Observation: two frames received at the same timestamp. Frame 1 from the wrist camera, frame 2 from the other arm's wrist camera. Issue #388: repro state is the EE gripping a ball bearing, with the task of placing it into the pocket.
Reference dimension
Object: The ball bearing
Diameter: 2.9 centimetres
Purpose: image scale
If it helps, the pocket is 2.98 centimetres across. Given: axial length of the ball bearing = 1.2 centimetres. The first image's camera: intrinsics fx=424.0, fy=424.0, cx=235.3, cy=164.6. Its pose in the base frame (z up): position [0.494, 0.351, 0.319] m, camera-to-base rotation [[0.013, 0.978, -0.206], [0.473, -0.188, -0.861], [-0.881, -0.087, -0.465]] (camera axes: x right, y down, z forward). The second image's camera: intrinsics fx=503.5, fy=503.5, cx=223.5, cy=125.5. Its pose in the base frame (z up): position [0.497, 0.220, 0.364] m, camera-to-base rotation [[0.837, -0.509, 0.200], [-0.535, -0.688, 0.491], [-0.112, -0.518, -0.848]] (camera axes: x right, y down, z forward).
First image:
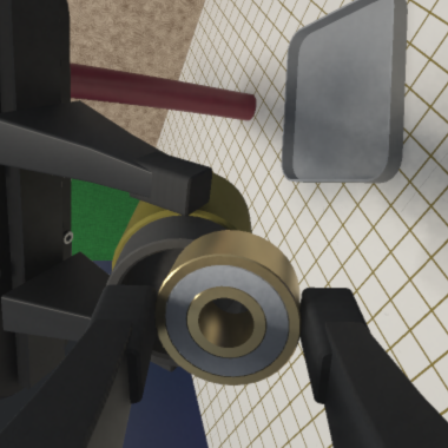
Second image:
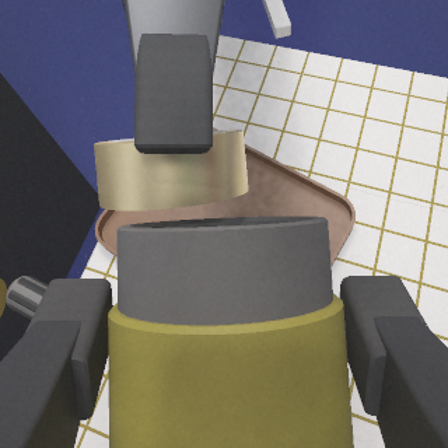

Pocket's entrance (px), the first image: (179, 307)
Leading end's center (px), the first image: (233, 291)
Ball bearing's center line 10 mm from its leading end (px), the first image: (227, 317)
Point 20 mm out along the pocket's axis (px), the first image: (169, 372)
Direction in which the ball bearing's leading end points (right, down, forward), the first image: [0.12, -0.24, 0.96]
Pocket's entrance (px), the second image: (222, 221)
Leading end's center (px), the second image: (175, 196)
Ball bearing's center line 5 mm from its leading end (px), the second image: (172, 170)
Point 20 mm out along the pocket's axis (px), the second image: (217, 107)
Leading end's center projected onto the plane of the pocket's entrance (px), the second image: (175, 220)
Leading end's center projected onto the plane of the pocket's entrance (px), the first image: (233, 279)

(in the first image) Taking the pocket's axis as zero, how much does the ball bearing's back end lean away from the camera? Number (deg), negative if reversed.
-3.4

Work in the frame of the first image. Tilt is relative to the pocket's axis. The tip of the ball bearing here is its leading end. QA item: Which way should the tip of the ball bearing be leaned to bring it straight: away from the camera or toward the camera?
The tip should be leaned 3.4° toward the camera.

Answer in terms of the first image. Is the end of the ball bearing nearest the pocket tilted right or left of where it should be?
right

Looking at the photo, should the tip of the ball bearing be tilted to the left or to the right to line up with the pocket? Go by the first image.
To the left.

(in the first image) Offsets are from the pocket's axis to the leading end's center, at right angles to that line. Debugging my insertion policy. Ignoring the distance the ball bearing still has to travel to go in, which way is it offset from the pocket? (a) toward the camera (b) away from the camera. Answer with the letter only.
a

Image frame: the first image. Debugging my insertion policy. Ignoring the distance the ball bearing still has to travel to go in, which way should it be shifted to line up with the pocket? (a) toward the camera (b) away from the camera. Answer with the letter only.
b

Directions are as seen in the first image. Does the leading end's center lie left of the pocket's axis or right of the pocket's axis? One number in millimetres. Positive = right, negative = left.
+12.0

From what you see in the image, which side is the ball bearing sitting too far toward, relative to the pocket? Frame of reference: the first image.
The right

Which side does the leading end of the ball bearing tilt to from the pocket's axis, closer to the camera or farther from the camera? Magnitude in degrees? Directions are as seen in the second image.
Farther, 8.8°

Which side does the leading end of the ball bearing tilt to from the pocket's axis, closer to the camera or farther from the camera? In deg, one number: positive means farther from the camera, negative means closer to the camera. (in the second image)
+8.8
